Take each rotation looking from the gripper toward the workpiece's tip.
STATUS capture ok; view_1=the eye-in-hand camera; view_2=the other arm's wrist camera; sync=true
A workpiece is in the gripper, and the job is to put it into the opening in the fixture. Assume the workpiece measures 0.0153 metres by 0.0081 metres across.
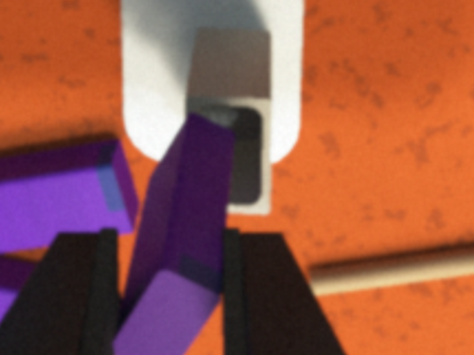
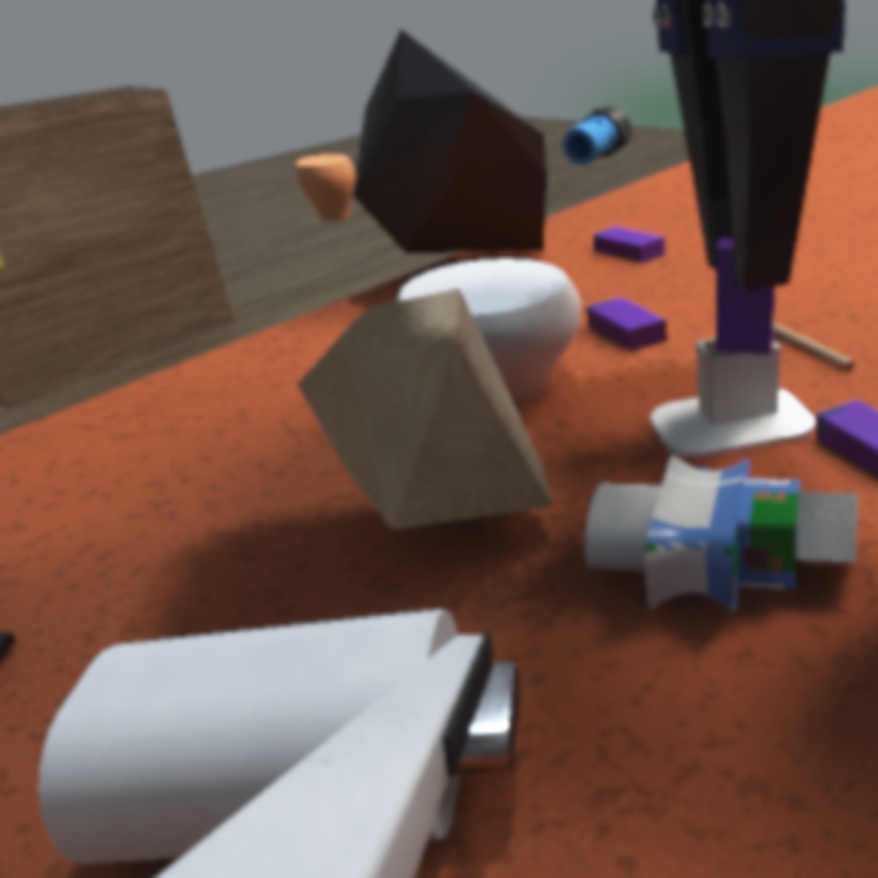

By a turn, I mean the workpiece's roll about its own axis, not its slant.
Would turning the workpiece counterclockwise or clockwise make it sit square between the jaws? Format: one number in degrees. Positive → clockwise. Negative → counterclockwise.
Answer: -27
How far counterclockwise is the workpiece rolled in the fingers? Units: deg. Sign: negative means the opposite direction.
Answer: -27
